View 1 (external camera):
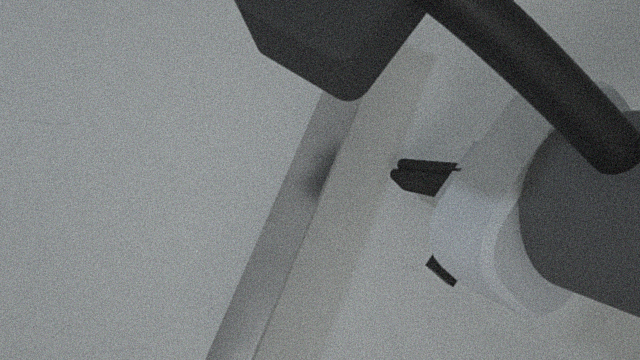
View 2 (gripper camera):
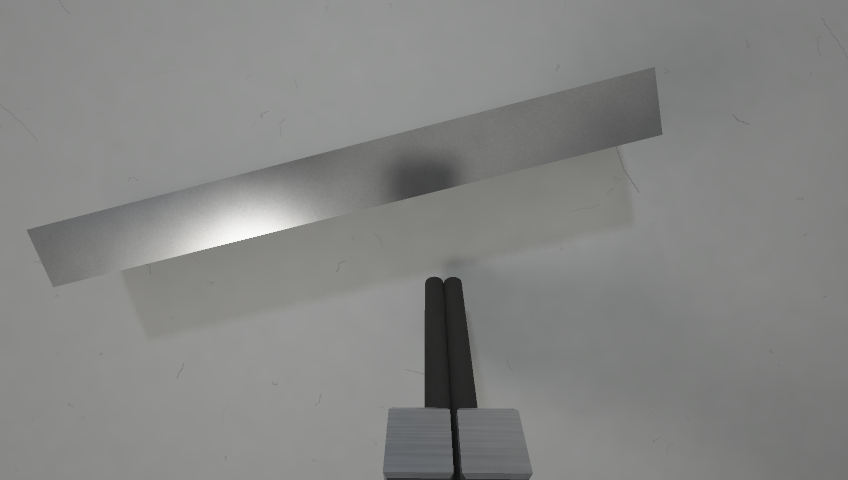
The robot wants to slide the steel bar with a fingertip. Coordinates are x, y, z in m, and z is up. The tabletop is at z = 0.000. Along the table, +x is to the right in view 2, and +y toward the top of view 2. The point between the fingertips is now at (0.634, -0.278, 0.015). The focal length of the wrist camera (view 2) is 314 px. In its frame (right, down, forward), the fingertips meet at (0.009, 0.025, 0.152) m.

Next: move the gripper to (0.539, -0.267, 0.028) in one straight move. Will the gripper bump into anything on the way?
No.
